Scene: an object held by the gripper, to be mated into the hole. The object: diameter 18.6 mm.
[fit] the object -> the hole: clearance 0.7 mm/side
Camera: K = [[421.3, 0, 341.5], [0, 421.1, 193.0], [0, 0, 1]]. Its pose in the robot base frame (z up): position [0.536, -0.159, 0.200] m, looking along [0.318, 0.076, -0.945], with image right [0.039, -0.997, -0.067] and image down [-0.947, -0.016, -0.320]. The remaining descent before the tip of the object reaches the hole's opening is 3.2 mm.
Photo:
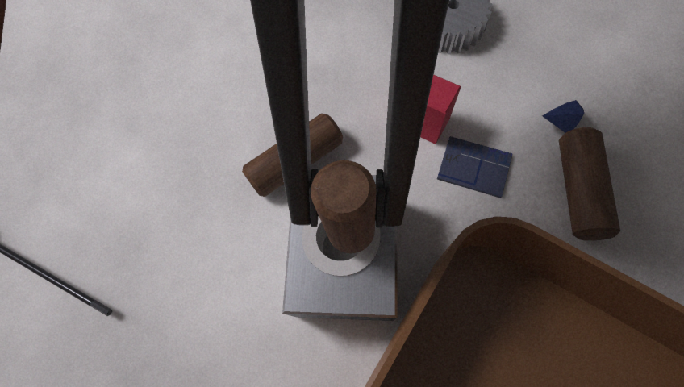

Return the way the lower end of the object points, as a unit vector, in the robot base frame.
[0.00, 0.00, -1.00]
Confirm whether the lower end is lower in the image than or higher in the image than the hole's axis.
higher
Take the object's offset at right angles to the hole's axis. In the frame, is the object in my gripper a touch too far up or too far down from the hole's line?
up
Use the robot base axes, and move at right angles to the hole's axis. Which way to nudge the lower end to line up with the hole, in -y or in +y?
+y
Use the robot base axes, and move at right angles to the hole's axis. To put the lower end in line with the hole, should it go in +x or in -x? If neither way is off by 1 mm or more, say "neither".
-x
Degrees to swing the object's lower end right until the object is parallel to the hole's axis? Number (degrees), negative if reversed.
0
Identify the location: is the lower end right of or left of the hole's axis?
right
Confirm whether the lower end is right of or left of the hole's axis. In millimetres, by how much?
right, 4.3 mm
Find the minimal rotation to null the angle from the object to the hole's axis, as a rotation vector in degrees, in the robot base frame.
[0, 0, 0]
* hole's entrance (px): [340, 235]
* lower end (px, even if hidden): [351, 230]
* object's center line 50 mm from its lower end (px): [343, 188]
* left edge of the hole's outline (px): [315, 236]
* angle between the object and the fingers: 36°
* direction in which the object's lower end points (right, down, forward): [0.07, 0.32, 0.95]
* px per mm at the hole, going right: 2.5
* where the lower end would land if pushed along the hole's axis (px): [351, 232]
